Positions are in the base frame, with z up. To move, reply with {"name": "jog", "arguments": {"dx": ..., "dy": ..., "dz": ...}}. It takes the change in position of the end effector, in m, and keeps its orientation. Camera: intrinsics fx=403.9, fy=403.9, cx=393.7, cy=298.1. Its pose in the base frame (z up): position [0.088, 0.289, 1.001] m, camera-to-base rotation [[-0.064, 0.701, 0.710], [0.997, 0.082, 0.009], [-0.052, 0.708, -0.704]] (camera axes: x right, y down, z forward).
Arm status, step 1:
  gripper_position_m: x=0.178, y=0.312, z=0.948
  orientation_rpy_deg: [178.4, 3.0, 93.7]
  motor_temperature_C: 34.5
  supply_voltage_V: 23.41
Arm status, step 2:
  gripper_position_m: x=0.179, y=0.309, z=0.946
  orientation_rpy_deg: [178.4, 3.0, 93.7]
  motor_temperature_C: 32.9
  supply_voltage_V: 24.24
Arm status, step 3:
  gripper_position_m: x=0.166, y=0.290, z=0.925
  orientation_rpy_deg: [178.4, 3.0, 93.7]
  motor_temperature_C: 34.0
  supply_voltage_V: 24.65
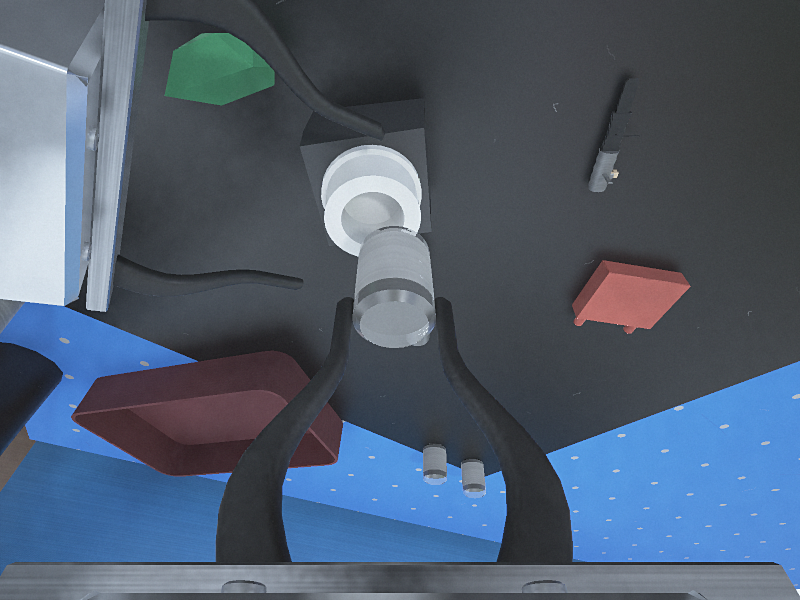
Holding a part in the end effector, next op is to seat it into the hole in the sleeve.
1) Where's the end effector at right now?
x=0.166, y=0.290, z=0.925
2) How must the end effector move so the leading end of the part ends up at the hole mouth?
{"name": "jog", "arguments": {"dx": 0.004, "dy": -0.008, "dz": -0.022}}
